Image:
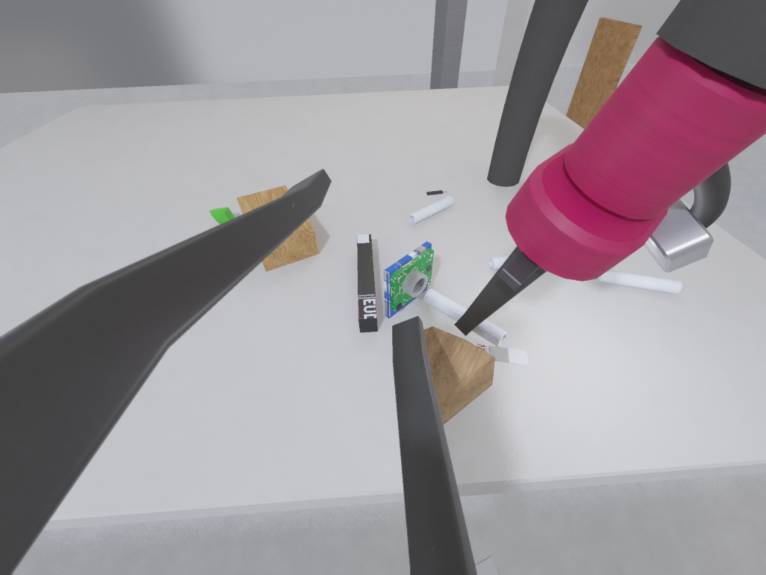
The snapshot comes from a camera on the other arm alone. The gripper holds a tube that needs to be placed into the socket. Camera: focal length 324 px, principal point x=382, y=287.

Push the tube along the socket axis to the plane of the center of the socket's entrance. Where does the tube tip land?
x=418, y=288
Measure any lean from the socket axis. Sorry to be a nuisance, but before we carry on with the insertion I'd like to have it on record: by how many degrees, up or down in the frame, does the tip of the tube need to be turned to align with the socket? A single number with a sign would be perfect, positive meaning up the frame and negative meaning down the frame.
+2°
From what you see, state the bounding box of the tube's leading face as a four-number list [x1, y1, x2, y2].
[423, 288, 432, 301]
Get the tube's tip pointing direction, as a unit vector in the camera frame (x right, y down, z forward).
[-0.73, -0.47, 0.49]
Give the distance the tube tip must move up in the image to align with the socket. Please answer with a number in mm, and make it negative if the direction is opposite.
2.4
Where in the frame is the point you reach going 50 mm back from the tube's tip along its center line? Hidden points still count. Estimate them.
x=474, y=322
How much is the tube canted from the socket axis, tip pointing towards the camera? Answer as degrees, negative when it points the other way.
2
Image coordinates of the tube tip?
x=428, y=295
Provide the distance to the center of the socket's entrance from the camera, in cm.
31.8 cm
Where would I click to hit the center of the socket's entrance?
x=419, y=286
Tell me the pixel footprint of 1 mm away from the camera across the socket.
0.5
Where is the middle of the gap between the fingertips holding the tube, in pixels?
x=468, y=322
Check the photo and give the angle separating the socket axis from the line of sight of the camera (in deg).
64 degrees
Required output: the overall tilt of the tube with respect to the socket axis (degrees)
3 degrees
